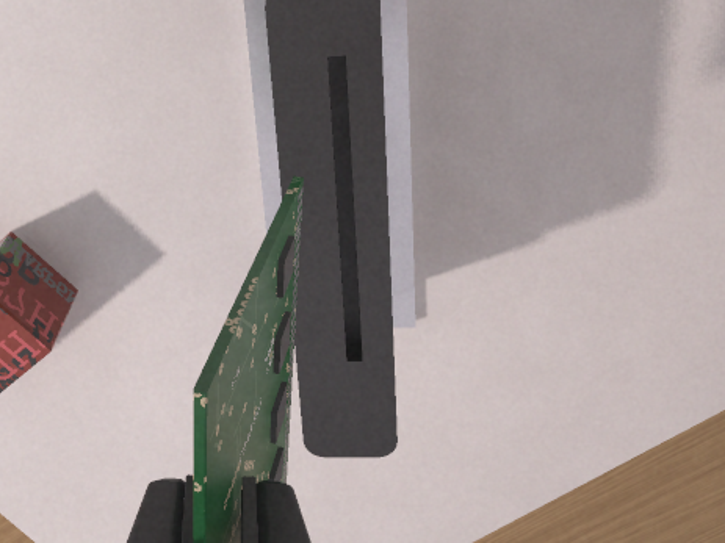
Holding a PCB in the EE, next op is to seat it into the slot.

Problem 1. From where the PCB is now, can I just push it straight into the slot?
Not yet. Tilt the PCB's back end 11.0° right, pivoting on its leading end. Turn it 6.9° counterclockwise, as seen from its back end. Shift the PCB 10.8 mm right and 9.5 mm to the near side. Then guide it straight in.

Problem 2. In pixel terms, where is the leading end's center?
[289, 347]

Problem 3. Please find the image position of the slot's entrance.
[346, 219]

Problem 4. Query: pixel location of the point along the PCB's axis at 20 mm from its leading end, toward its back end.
[261, 431]

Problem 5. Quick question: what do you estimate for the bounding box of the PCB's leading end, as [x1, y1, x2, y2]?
[278, 182, 303, 488]

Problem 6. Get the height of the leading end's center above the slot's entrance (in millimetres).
27.9

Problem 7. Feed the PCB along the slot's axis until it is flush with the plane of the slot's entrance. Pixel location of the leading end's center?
[293, 259]

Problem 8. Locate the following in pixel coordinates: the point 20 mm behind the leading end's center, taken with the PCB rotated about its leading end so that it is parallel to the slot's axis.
[285, 433]

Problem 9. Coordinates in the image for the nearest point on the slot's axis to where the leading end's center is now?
[351, 304]
